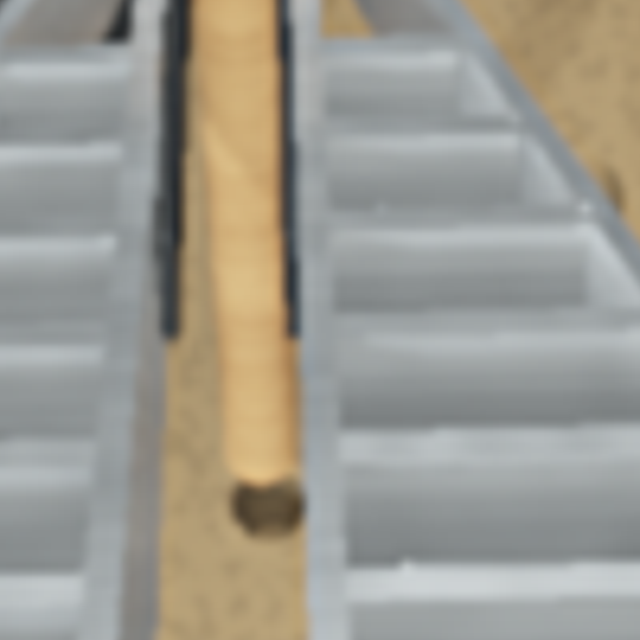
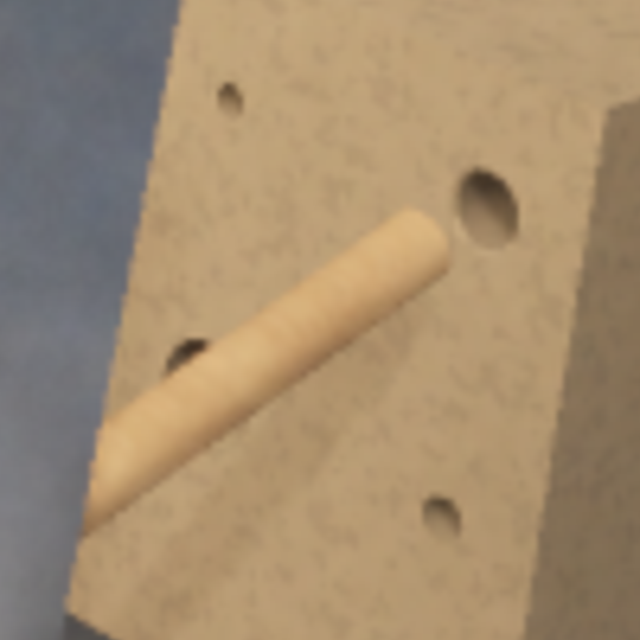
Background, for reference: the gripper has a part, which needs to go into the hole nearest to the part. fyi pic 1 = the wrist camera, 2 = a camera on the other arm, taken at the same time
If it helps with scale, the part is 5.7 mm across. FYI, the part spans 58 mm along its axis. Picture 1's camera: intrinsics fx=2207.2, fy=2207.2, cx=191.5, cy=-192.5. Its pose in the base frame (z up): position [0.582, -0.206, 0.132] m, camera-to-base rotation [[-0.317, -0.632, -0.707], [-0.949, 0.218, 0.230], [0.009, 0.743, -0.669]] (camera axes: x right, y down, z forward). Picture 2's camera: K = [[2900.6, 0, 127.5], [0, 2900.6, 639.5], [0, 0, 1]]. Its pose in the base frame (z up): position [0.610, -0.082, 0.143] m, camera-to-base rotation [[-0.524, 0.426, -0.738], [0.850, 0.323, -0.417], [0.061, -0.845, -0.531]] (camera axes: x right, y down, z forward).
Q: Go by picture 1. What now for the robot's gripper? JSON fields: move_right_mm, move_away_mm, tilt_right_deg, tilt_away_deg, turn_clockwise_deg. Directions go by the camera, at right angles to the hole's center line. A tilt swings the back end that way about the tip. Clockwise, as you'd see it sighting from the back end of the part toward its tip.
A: {"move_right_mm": 0.1, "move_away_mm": -0.5, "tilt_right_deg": -2, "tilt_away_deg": -16, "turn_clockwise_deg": 0}
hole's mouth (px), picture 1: (268, 500)
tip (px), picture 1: (261, 453)
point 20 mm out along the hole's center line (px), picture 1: (255, 379)
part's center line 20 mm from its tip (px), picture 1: (250, 259)
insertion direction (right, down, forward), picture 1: [0.07, 0.67, 0.74]
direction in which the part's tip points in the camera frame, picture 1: [0.06, 0.85, 0.53]
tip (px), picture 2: (422, 243)
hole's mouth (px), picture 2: (484, 212)
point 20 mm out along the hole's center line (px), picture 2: (301, 281)
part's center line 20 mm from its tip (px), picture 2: (229, 382)
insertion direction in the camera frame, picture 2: [0.72, -0.33, 0.61]
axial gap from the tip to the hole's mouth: 7 mm
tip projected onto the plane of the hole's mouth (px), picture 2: (485, 219)
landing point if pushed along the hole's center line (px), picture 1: (266, 493)
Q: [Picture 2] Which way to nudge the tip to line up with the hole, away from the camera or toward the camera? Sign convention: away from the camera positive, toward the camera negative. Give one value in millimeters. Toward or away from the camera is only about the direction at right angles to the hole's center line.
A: 0
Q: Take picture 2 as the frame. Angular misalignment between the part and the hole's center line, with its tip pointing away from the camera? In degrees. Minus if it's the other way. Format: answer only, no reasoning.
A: -10
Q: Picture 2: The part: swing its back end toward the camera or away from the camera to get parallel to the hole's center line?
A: toward
